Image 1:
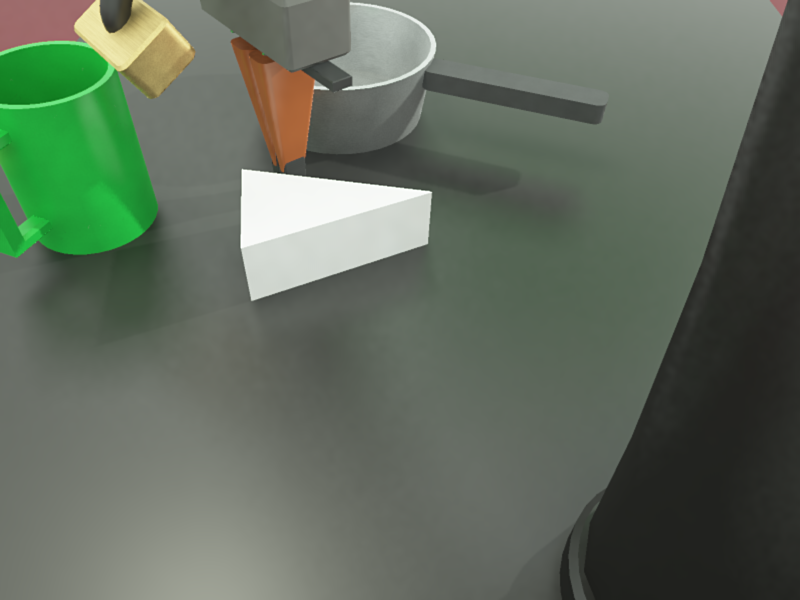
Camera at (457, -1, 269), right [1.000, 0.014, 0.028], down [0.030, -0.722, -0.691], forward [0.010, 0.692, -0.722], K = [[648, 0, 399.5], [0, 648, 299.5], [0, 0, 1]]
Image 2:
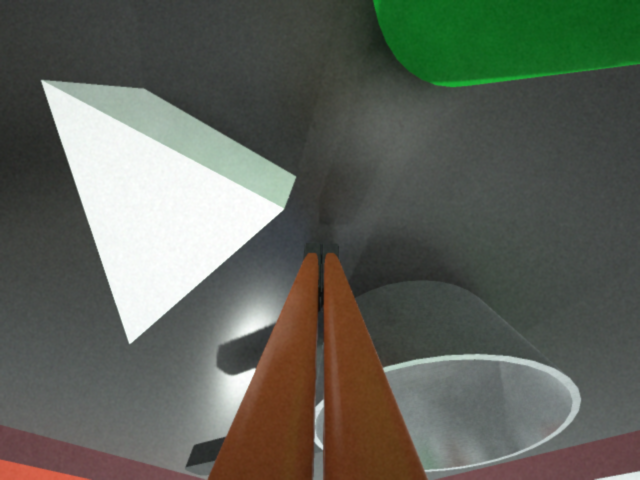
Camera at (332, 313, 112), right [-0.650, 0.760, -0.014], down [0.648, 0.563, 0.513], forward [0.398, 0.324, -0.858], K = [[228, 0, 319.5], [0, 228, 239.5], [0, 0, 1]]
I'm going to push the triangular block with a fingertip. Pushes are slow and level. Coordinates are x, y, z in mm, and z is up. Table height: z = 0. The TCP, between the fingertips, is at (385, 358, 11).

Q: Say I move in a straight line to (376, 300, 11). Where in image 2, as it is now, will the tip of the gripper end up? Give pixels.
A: (235, 170)

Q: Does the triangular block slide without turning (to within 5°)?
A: No.
